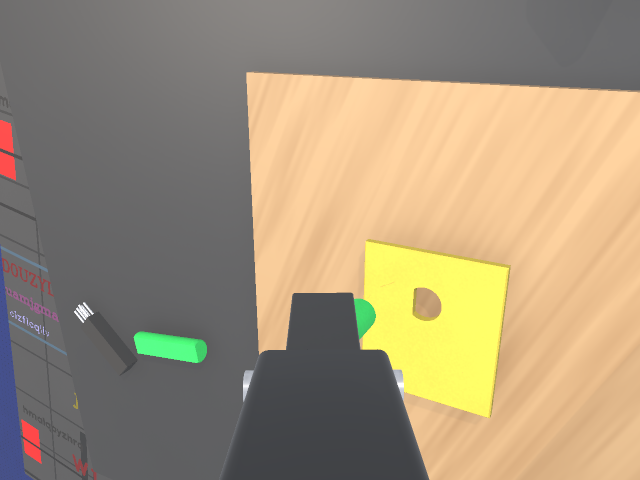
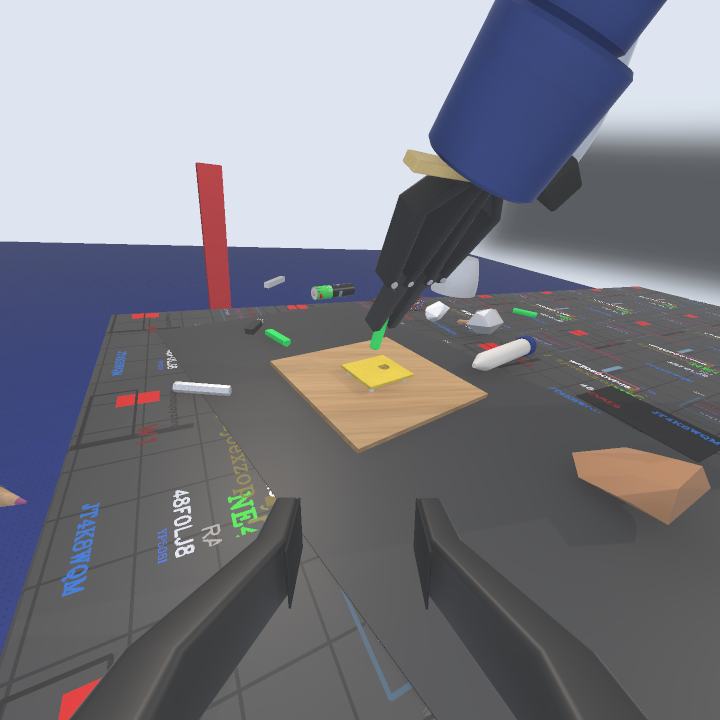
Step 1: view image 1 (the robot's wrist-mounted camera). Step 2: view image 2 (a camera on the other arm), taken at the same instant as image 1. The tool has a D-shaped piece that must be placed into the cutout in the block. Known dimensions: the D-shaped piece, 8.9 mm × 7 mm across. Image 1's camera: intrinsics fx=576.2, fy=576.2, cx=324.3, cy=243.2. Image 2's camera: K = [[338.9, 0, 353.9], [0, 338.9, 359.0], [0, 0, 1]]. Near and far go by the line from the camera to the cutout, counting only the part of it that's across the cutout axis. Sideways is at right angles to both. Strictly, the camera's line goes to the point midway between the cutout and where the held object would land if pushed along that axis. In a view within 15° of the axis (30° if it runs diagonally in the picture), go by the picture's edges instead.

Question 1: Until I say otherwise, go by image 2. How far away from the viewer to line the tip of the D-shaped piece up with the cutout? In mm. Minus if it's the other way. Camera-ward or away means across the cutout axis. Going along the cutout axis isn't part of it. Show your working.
Image 2: tip at (374, 347), cutout at (383, 366)
Image 1: tip at (360, 313), cutout at (423, 304)
Let g be the gap along the axis, d the offset away from image 2's camera, and s the offset to the right in image 2
s ≈ -10.1 mm
In image 2 it looks 14.6 mm out along the axis: 0.89 g + 0.45 d + 0.01 s = 14.6
In image 1 it looks -11.3 mm across the axis (right is positive): -0.98 d + 0.22 s = -11.3
Solving: g = 11.8 mm, d = 9.3 mm
Answer: -9.3

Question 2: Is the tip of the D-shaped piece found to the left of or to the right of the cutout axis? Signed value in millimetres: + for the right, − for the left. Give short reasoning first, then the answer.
Tip at (374, 347), cutout at (383, 366)
Gap along the axis ≈ 11.7 mm
Pushed straight in, it lands at (372, 360)
Its miss has a component of 11.8 px to the left
Scale that way ≈ 1.17 px/mm
Offset = 11.8 / 1.17 = 10.1 mm
Answer: -10.1

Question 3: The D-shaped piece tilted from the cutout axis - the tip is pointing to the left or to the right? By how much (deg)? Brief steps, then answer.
Tip at (374, 347)
10 mm back along its center line: (377, 337)
If it were straight, that would be at (375, 337)
The difference has a component of 1.8 px to the right
At about 1.19 px/mm, that's 1.8 / 1.19 = 1.5 mm
Its tail end leans asin(1.5 / 10) = 9° that way, so its tip points to the left
Answer: left, 9°
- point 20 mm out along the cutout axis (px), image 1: (396, 336)
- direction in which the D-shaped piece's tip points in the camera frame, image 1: [0.39, -0.23, 0.90]
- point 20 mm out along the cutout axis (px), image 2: (386, 344)
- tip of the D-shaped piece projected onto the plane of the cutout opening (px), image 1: (378, 296)
